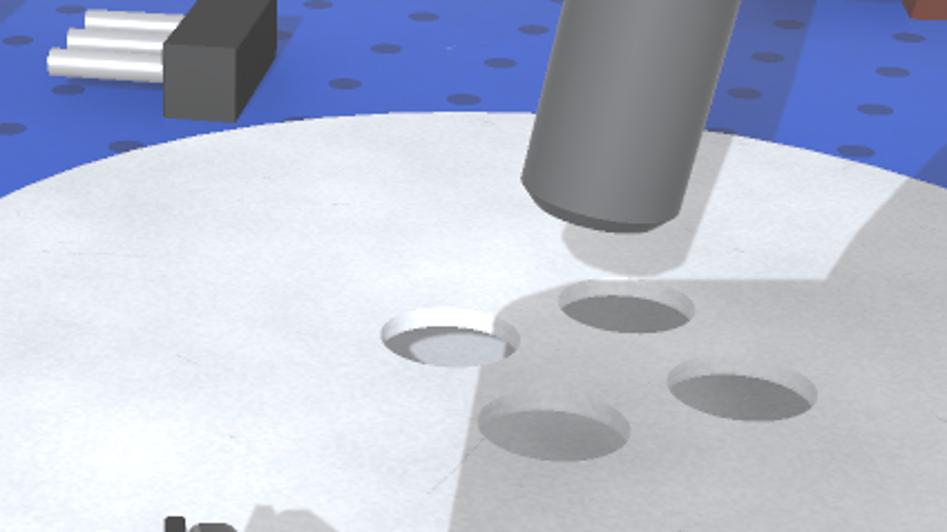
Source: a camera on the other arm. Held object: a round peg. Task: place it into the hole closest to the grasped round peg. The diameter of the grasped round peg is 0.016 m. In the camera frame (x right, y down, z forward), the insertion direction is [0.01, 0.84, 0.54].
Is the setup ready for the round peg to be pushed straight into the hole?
Not yet. Swing the round peg's rear end 8° to the left and 4° nearer to the camera, pivoting on its leading end. Move the round peg 1.8 mm to the left and 3.4 mm further from the camera. Then guide it straight in.
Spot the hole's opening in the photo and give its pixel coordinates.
x=553, y=424
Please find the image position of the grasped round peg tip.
x=595, y=210
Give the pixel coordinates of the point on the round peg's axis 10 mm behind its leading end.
x=621, y=112
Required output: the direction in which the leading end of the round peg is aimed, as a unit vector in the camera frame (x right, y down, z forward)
[-0.14, 0.85, 0.51]
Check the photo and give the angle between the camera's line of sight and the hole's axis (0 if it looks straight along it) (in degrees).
63
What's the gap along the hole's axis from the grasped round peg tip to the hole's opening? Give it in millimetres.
26.1 mm
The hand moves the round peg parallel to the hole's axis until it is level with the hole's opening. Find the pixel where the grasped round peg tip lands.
x=569, y=441
